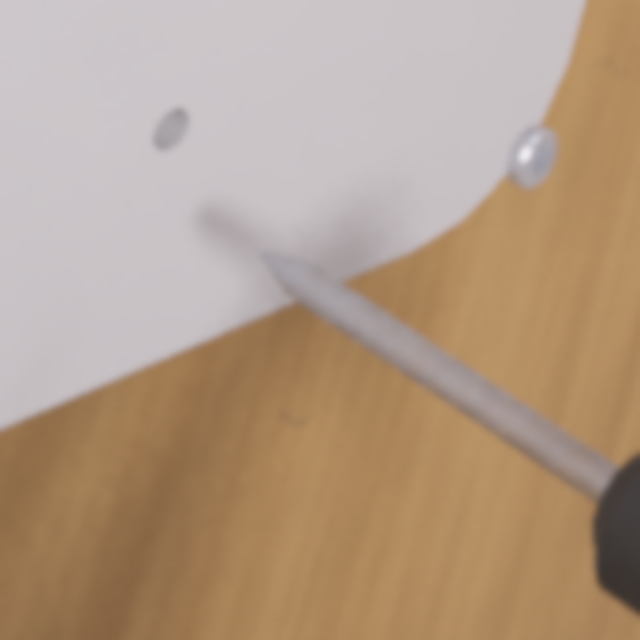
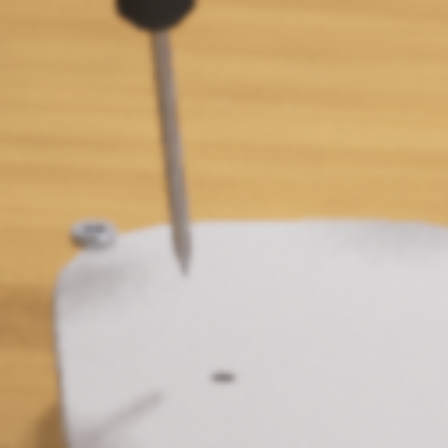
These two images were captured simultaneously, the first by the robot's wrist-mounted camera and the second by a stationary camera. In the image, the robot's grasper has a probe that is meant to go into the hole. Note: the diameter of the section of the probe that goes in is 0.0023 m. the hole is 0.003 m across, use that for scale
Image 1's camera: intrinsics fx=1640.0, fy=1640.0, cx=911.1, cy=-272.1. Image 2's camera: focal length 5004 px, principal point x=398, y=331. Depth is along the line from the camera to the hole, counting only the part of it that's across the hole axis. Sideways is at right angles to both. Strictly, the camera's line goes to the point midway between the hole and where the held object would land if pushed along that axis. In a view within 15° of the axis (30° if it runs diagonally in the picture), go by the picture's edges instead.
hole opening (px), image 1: x=171, y=129
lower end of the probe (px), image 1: x=261, y=253
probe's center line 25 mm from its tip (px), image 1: x=549, y=446
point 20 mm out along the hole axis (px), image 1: x=392, y=226
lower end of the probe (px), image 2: x=185, y=277
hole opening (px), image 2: x=222, y=377
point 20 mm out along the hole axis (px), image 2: x=225, y=216
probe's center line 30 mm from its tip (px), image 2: x=158, y=28
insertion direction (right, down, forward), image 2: [-0.03, 0.90, 0.43]
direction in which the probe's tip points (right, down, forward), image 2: [0.08, 0.91, 0.40]
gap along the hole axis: 12 mm
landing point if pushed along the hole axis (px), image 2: x=184, y=370
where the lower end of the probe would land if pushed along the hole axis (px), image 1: x=136, y=194
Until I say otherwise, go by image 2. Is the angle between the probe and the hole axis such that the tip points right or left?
right
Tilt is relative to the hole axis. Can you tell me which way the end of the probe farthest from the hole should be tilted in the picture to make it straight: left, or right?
Right
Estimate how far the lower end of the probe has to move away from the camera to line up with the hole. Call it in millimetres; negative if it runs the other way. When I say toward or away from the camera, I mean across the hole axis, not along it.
-2
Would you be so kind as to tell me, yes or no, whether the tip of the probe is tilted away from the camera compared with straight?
No
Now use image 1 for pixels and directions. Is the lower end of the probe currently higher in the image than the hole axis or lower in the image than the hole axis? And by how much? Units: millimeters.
lower, 5 mm
